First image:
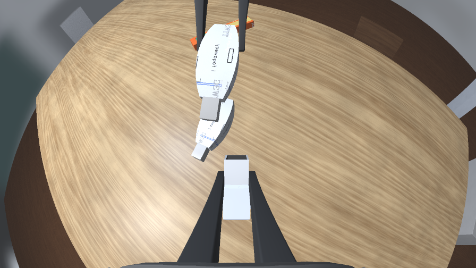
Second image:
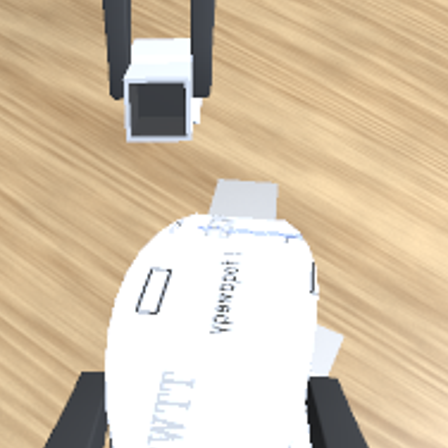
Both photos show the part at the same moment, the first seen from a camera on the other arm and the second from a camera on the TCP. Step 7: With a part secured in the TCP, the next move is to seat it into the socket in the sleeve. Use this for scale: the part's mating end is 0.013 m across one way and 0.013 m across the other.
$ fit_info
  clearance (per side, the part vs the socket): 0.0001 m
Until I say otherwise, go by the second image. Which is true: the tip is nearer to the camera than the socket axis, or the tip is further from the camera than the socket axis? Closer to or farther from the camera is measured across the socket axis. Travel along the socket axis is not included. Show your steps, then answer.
The second image: tip at [247, 205], socket at [157, 110]
The first image: tip at [209, 120], socket at [236, 157]
Let g be the gap along the axis, d the offset away from the second image's camera, and s the offset to the right in the second image
s ≈ 22.5 mm
In the second image it looks 15.4 mm out along the axis: 0.28 g + 0.94 d - 0.2 s = 15.4
In the first image it looks 28.6 mm out along the axis: 0.98 g + 0.21 d + 0.02 s = 28.6
Solving: g = 25.8 mm, d = 13.5 mm
=> further
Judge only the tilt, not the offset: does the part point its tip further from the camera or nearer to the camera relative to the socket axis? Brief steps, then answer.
If it were straight, the part would be seen about 23° from end-on
It's seen about 29° from end-on
Its tail end leans 29 - 23 = 6° further from the camera, so its tip points nearer to the camera
=> nearer
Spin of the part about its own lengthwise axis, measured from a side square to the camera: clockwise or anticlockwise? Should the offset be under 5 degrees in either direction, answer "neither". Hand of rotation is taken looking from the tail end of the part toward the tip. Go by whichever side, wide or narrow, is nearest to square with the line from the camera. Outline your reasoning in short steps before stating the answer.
Across its tip, its midline runs from [220, 203] to [275, 208]
Square to the camera, that would run from [220, 200] to [274, 211]
So it's rolled about 8° anticlockwise
=> anticlockwise
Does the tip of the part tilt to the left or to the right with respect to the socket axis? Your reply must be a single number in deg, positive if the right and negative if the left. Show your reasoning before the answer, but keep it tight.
Tip at [247, 205]
50 mm back along its center line: [217, 346]
If it were straight, that would be at [257, 321]
The difference has a component of 37.1 px to the left
At about 5.96 px/mm, that's 37.1 / 5.96 = 6.2 mm
Its tail end leans asin(6.2 / 50) = 7° that way, so its tip points to the right
=> 7
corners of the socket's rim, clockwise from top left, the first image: [227, 155], [245, 155], [246, 159], [226, 159]
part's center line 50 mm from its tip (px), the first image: [218, 61]
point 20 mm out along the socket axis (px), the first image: [236, 128]
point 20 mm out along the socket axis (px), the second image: [151, 134]
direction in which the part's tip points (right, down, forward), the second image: [0.15, -0.46, 0.88]
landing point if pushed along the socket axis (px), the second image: [243, 166]
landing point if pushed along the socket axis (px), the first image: [209, 153]
